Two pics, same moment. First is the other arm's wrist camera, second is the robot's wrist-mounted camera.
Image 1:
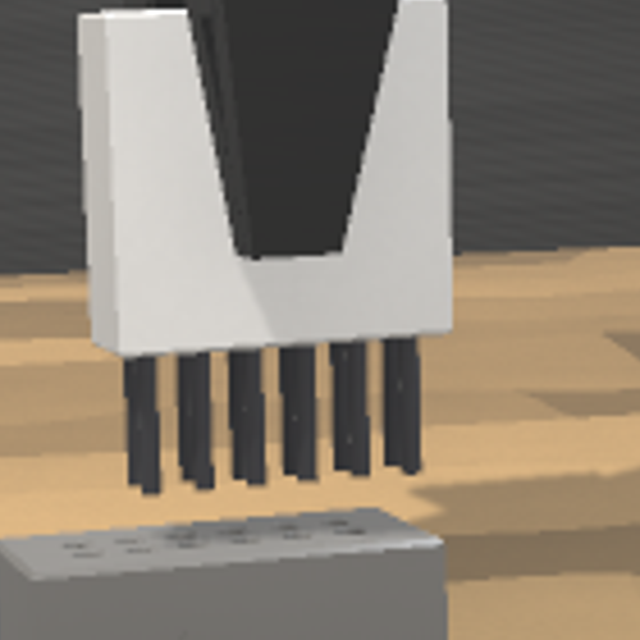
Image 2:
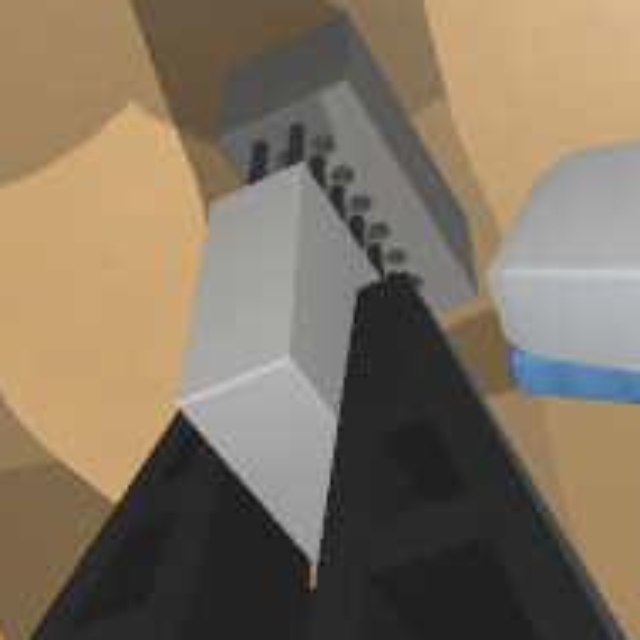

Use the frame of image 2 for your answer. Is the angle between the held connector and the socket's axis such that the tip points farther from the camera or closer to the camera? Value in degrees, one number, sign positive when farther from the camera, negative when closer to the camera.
0

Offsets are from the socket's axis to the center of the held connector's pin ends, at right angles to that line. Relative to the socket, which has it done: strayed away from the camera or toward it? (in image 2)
toward

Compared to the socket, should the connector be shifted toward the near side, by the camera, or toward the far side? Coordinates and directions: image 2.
Toward the far side, 4 mm.

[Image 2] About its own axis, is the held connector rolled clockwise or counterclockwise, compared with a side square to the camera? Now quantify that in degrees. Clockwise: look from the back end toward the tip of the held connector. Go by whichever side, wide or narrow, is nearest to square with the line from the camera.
Counterclockwise, 30°
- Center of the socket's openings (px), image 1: (213, 538)
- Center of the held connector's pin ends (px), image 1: (274, 479)
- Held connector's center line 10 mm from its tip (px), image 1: (269, 327)
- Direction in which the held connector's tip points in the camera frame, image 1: [0.05, 0.98, 0.19]
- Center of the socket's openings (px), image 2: (352, 225)
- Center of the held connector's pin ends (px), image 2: (329, 214)
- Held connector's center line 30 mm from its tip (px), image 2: (321, 486)
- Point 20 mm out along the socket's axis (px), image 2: (353, 380)
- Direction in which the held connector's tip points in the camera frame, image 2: [0.00, -0.55, 0.84]
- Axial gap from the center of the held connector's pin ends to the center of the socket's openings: 4 mm
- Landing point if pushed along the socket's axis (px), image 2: (330, 191)
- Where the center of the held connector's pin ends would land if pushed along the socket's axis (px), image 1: (276, 532)
